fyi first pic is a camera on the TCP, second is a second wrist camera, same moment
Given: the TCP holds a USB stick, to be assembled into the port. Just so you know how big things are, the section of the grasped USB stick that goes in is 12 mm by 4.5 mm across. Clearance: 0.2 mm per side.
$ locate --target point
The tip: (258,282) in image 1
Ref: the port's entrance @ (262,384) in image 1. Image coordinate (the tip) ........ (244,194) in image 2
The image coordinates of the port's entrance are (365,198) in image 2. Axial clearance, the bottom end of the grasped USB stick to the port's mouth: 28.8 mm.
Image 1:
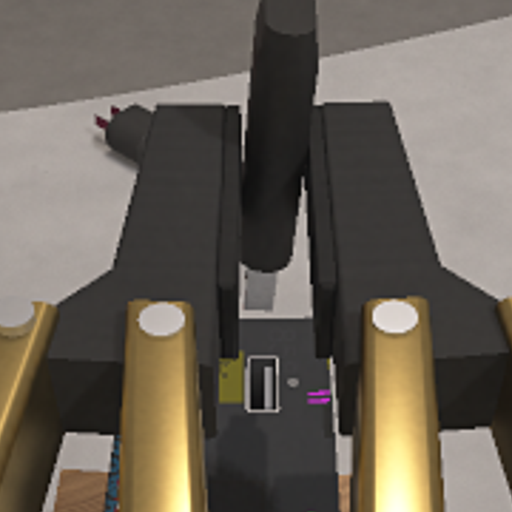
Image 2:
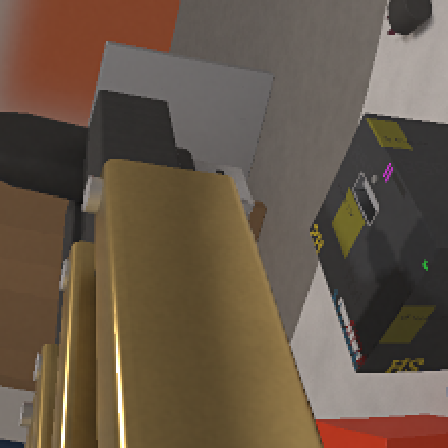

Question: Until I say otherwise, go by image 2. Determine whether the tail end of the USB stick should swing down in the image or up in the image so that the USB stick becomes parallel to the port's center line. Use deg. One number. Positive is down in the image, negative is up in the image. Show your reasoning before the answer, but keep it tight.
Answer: Tip at (244,194)
30 mm back along its center line: (102,167)
If it were straight, that would be at (98,171)
The difference has a component of 4.5 px up in the image
At about 5.09 px/mm, that's 4.5 / 5.09 = 0.9 mm
Its tail end leans asin(0.9 / 30) = 2° that way, so its tip points down in the image
So: 2
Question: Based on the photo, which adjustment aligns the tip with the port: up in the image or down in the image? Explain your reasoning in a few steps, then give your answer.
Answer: Tip at (244,194), port at (365,198)
Gap along the axis ≈ 28.8 mm
Pushed straight in, it lands at (368,207)
Its miss has a component of 9.0 px down in the image
Scale that way ≈ 4.57 px/mm
Offset = 9.0 / 4.57 = 2.0 mm
So: up
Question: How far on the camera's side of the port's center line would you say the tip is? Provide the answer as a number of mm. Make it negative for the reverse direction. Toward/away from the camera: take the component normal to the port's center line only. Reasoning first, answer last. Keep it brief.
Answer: Image 2: tip at (244,194), port at (365,198)
Image 1: tip at (258,282), port at (262,384)
Let g be the gap along the axis, d the offset away from image 2's camera, and s the offset downward in image 2
s ≈ 2.0 mm
In image 2 it looks 24.5 mm out along the axis: 0.88 g + 0.48 d = 24.5
In image 1 it looks -0.6 mm across the axis (right is positive): -0.6 d - 0.8 s = -0.6
Solving: g = 28.8 mm, d = -1.7 mm
So: 1.7
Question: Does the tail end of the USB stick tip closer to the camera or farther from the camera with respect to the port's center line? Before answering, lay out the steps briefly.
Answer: If it were straight, the USB stick would be seen about 71° from end-on
It's seen about 66° from end-on
Its tail end leans 71 - 66 = 5° closer to the camera, so its tip points farther from the camera
So: closer
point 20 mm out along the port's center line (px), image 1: (262,309)
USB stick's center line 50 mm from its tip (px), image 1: (288,17)
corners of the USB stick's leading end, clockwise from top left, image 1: (244,254), (272,255), (273,312), (242,310)
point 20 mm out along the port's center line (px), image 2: (282,189)
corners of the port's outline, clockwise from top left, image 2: (361,172), (378,207), (369,224), (353,189)
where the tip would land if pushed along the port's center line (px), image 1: (259,394)
